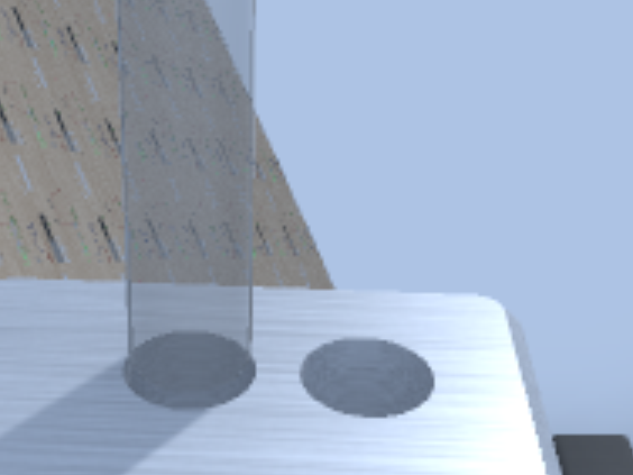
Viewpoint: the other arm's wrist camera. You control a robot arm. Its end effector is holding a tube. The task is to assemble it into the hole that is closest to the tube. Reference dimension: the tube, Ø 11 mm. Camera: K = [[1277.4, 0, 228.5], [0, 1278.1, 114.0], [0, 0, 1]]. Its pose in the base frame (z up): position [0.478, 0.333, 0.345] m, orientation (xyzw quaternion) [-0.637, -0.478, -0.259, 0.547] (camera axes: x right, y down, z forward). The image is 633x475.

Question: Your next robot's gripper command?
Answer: It's lined up and straight, so guide it straight in.
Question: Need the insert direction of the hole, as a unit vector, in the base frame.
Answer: [0.73, 0.43, -0.52]
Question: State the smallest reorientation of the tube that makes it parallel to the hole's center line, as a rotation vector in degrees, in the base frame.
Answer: [0, 0, 0]
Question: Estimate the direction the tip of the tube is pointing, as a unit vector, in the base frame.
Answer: [0.74, 0.43, -0.52]
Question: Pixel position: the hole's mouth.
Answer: (189, 368)
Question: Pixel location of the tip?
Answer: (190, 359)
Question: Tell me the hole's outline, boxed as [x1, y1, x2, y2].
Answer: [123, 331, 255, 409]
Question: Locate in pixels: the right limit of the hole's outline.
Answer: (256, 367)
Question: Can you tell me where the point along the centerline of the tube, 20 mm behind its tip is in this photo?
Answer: (187, 158)
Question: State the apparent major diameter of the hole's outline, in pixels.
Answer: 133 px
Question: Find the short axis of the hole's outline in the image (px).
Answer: 78 px
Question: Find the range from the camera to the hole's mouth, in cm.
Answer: 11.7 cm
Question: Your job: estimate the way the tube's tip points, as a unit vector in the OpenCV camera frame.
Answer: [0.00, 0.92, 0.40]
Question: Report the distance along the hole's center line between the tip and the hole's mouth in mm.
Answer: 0.7 mm
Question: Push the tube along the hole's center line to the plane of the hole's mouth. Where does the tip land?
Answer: (190, 366)
